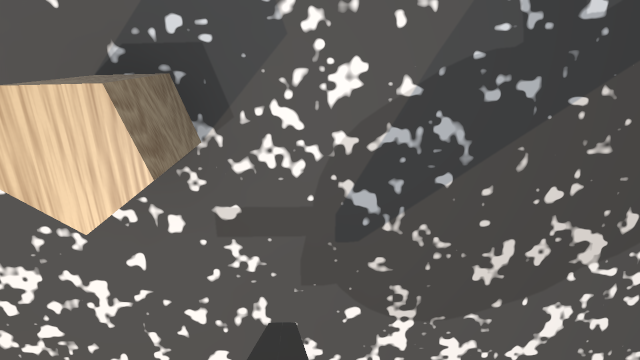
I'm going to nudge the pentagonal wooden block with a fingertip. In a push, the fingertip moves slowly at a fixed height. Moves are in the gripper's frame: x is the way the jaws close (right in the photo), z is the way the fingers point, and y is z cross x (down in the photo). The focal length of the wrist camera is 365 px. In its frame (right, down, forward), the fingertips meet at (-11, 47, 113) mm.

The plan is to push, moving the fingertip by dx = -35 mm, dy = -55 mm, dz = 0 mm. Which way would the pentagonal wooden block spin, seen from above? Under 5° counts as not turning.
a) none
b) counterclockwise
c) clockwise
b
